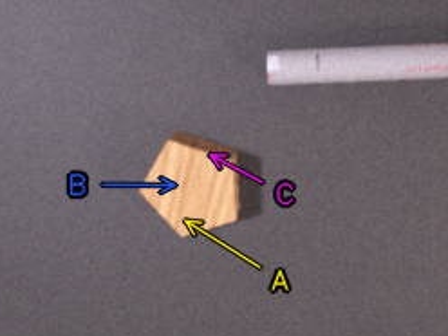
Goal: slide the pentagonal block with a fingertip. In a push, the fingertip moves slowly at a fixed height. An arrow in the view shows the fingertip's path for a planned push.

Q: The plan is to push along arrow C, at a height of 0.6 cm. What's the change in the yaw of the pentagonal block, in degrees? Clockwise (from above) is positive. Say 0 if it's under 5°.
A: -24
